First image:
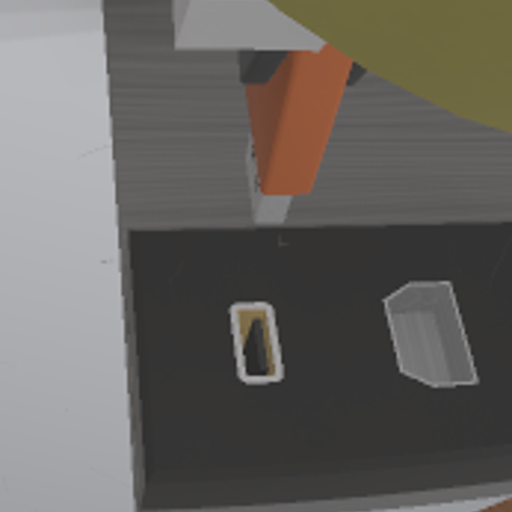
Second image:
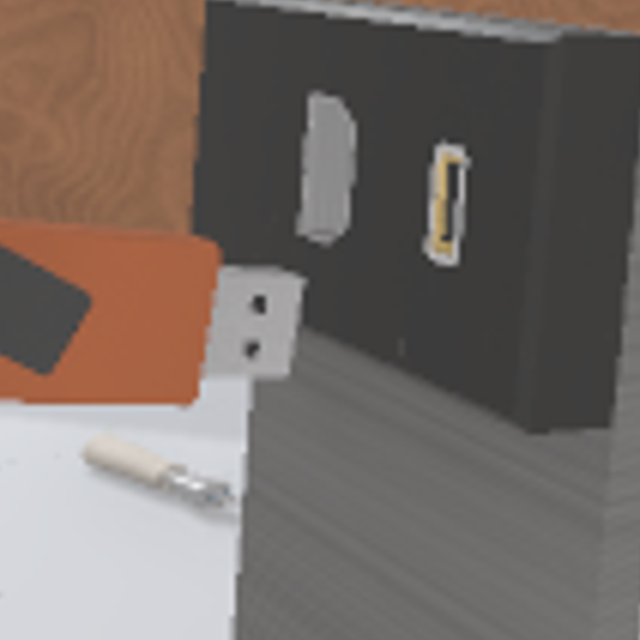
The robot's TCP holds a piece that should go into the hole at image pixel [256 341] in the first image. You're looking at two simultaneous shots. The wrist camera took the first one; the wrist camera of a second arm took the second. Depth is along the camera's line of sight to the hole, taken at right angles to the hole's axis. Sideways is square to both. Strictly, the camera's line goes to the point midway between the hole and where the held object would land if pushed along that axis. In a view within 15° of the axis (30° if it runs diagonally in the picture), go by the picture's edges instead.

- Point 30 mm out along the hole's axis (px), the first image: (293, 228)

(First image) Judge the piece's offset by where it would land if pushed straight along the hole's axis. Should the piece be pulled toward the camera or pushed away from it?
pulled

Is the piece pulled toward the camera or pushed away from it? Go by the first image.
pushed
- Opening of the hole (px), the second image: (446, 204)

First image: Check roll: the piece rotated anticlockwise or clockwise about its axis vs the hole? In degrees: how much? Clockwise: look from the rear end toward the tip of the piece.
1° clockwise
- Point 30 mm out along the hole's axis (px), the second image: (225, 205)
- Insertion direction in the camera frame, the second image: [0.84, 0.01, 0.55]
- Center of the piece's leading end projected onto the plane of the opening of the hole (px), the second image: (438, 317)
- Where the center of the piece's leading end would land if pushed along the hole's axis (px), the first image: (243, 269)
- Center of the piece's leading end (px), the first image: (264, 189)
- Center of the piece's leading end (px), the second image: (288, 324)
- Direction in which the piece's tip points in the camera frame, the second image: [0.81, 0.10, 0.58]
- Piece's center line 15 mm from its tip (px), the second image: (172, 318)

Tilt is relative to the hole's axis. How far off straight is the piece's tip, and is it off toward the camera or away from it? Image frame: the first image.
6°, away from the camera

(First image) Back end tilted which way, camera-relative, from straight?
Toward the camera.
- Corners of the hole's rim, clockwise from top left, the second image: (440, 152), (461, 157), (453, 257), (431, 250)
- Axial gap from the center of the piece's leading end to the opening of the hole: 21 mm
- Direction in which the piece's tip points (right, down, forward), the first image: [0.03, 0.55, 0.84]
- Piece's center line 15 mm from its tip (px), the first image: (280, 128)
